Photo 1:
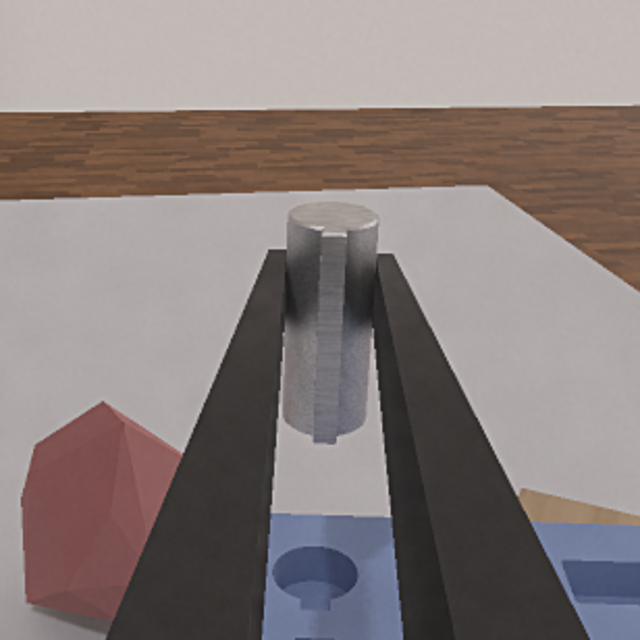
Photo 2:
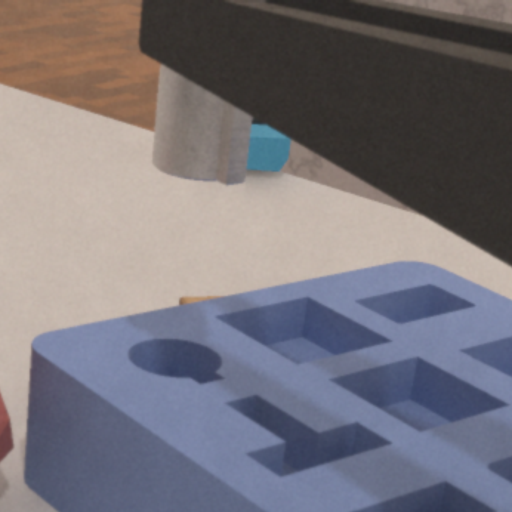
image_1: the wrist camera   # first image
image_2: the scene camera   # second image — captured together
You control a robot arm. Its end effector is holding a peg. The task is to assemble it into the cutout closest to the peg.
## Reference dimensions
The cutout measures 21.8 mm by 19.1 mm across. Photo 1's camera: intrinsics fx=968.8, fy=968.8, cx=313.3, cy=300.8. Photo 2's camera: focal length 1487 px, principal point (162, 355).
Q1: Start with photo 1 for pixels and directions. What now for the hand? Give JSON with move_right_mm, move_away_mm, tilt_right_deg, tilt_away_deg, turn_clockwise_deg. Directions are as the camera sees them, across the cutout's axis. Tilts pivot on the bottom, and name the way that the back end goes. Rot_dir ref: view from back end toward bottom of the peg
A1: {"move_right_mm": -0.3, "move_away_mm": 0.4, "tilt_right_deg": 0, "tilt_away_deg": 0, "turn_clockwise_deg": 0}
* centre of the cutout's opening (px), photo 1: (315, 572)
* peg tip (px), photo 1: (324, 416)
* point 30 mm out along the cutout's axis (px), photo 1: (320, 455)
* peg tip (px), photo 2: (197, 167)
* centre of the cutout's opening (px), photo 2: (175, 357)
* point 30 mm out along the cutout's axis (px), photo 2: (189, 215)
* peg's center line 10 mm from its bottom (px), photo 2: (202, 116)
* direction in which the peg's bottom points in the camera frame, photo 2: [-0.09, 0.91, 0.40]
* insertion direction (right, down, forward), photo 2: [-0.09, 0.91, 0.41]
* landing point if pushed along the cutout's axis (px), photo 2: (177, 358)
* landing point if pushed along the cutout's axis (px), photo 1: (316, 573)
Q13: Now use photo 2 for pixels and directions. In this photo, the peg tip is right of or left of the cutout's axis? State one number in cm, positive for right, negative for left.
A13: 0.05
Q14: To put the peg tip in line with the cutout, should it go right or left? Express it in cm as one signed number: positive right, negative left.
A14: -0.05
